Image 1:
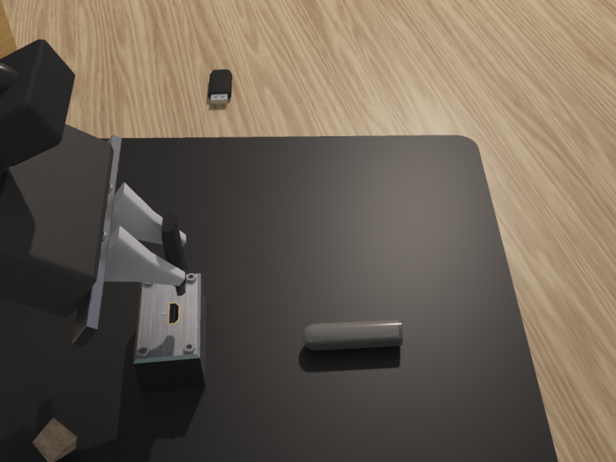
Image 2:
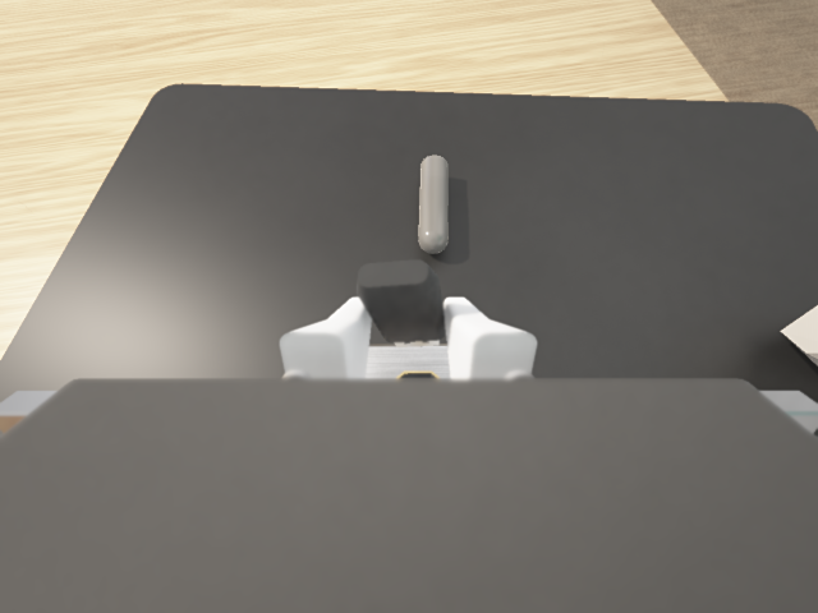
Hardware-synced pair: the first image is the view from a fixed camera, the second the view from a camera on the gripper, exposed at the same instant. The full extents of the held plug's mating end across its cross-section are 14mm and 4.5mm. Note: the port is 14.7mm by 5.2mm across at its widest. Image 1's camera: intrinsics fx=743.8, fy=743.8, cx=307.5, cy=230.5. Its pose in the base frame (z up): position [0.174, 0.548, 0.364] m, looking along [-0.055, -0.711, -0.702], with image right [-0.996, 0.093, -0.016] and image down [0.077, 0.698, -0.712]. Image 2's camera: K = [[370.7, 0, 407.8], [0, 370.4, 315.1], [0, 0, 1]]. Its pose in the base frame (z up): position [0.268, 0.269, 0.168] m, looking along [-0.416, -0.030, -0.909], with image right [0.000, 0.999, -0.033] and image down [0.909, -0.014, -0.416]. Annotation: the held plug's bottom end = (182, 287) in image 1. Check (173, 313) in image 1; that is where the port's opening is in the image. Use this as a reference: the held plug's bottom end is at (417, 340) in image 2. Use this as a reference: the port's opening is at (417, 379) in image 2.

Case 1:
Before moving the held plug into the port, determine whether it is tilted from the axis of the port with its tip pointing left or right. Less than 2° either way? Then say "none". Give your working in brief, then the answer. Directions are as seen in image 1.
Tip at (182, 287)
30 mm back along its center line: (173, 245)
If it were straight, that would be at (174, 250)
The difference has a component of 0.5 px left
At about 1.91 px/mm, that's 0.5 / 1.91 = 0.3 mm
Its back end leans asin(0.3 / 30) = 1° that way, so its tip points right
Answer: none

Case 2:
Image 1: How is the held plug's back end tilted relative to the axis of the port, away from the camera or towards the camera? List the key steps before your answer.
Tip at (182, 287)
30 mm back along its center line: (173, 245)
If it were straight, that would be at (174, 250)
The difference has a component of 4.7 px away from the camera
At about 1.32 px/mm, that's 4.7 / 1.32 = 3.6 mm
Its back end leans asin(3.6 / 30) = 7° that way, so its tip points towards the camera
Answer: away

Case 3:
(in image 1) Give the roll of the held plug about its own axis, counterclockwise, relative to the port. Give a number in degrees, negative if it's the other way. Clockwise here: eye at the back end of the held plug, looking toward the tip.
0
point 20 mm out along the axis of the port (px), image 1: (168, 290)
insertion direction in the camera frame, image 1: [0.02, 0.71, 0.70]
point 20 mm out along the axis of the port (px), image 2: (417, 364)
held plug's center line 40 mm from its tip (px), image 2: (396, 285)
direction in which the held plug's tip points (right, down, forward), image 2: [0.15, 0.38, 0.91]
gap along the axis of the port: 21.9 mm
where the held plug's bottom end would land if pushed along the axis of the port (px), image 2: (418, 360)
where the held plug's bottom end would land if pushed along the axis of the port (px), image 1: (187, 312)
